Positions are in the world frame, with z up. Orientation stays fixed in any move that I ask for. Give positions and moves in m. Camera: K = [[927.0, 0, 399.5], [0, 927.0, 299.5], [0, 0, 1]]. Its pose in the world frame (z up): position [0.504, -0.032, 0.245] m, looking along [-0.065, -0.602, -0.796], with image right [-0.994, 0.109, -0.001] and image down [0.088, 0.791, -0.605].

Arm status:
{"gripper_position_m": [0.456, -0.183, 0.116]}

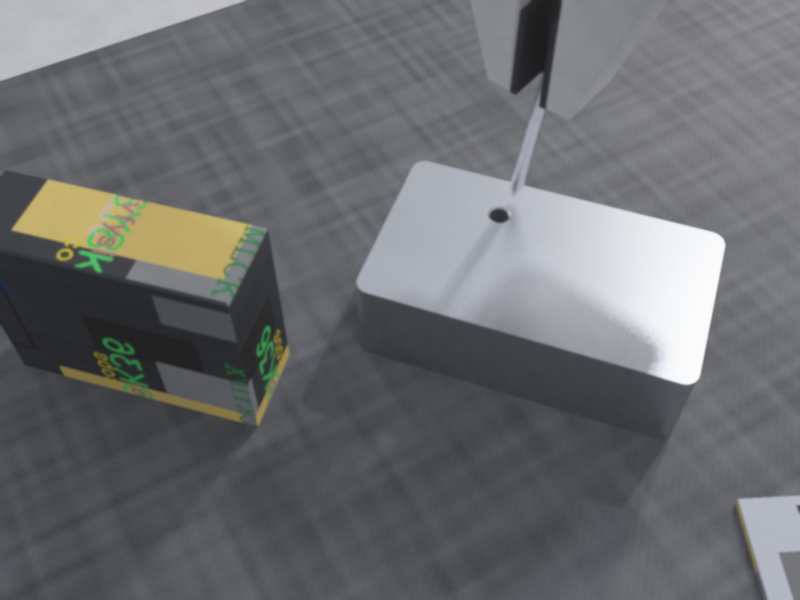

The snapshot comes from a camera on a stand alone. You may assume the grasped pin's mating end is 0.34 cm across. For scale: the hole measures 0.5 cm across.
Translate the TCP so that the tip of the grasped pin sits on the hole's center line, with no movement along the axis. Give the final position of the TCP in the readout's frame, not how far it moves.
[0.460, -0.179, 0.116]
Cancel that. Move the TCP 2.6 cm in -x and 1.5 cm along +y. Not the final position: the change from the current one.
[-0.026, 0.015, 0.000]
